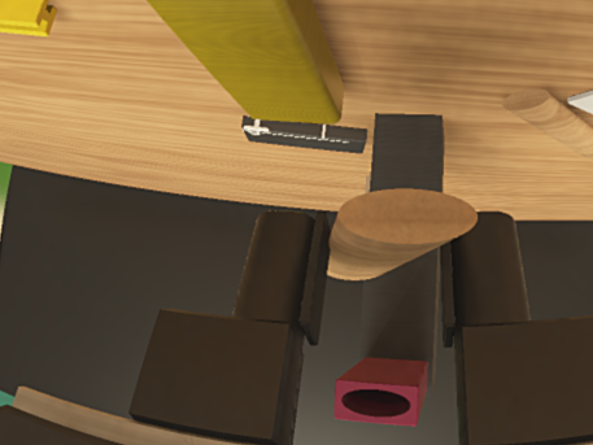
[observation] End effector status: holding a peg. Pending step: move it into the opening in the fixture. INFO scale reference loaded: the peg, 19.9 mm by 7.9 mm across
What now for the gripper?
Swing the peg's back end 16° to the left and 3° toward the bottom of the picture, pivoting on its leading end. Roll it 4° clockwise, as seen from its back end. Move the peg 6.5 mm to the right and 43.0 mm toward the bottom of the picture. Then guide it straight in.
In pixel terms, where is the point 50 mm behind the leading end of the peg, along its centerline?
[374, 248]
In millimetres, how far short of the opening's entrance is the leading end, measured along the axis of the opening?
4.3 mm
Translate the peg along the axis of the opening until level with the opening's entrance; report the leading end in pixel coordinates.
[355, 267]
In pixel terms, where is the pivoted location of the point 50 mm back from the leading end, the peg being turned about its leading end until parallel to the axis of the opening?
[307, 258]
